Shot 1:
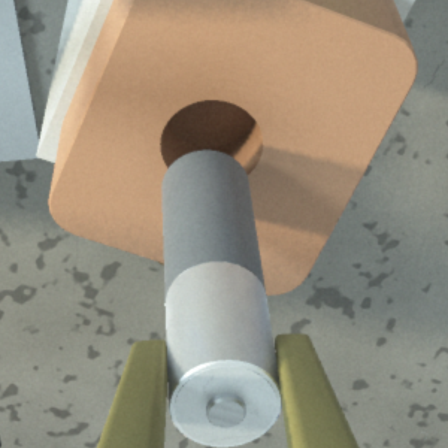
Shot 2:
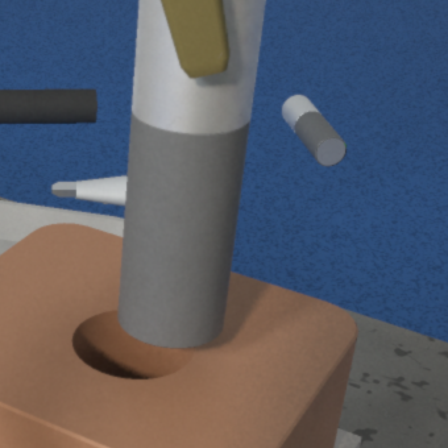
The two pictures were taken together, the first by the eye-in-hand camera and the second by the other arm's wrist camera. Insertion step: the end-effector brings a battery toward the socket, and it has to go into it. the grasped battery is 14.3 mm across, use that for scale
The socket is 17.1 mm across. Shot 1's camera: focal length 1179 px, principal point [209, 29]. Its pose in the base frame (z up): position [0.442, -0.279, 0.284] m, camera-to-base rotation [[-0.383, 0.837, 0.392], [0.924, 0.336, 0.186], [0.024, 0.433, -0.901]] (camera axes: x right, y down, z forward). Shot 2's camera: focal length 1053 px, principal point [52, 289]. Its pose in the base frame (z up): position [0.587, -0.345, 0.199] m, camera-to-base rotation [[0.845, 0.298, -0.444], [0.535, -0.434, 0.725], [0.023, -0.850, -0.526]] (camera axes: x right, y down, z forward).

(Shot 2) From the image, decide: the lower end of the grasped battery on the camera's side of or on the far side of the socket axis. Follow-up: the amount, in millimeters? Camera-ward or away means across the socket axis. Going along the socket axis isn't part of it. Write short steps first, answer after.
Shot 2: tip at [170, 321], socket at [133, 342]
Shot 1: tip at [205, 186], socket at [211, 145]
Let g be the gap along the axis, d the offset away from shot 2's camera, and s the offset to the right in shot 2
s ≈ 4.8 mm
In shot 2 it looks 3.3 mm out along the axis: 0.83 g + 0.56 d - 0.01 s = 3.3
In shot 1 it looks -1.4 mm across the axis (right is positive): 1.0 d = -1.4
Solving: g = 5.0 mm, d = -1.4 mm
Answer: 1.4 mm to the camera's side
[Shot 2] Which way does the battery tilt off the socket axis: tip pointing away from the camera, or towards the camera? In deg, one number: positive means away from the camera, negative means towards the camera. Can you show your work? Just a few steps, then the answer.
If it were straight, the battery would be seen about 57° from end-on
It's seen about 59° from end-on
Its tail end leans 59 - 57 = 2° away from the camera, so its tip points towards the camera
Answer: -2
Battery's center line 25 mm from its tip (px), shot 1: [214, 282]
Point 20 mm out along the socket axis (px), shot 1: [215, 214]
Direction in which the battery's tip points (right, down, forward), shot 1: [-0.05, -0.43, 0.90]
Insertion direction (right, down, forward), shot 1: [-0.02, -0.43, 0.90]
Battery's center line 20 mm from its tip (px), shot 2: [183, 186]
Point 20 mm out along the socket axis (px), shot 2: [143, 215]
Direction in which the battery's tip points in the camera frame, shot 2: [-0.03, 0.87, 0.50]
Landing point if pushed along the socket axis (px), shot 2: [167, 351]
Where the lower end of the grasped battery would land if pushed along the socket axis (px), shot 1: [204, 170]
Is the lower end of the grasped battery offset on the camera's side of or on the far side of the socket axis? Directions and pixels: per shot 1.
Far side
